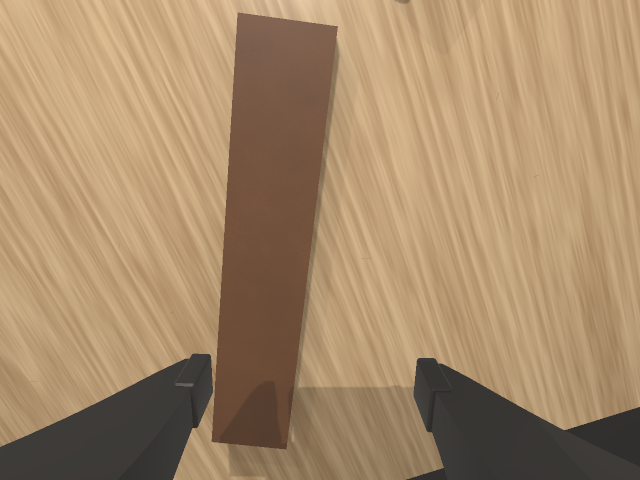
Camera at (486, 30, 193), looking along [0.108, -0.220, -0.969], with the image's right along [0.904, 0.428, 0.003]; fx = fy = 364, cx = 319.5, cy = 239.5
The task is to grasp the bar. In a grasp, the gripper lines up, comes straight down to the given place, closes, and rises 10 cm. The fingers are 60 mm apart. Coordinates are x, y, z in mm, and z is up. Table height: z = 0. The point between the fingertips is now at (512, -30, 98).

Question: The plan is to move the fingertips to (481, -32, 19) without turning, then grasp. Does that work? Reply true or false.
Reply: false
